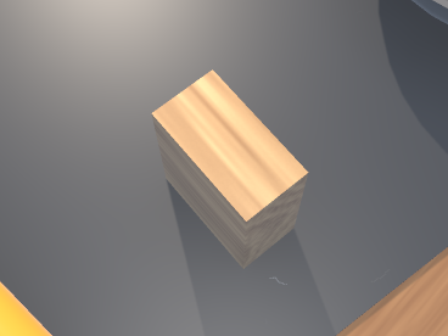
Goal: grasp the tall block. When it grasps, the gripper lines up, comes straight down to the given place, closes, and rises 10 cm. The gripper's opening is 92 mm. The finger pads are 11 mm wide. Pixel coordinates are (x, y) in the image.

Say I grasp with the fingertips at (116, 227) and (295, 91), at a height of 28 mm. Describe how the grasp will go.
It's held firmly, and lifts cleanly.
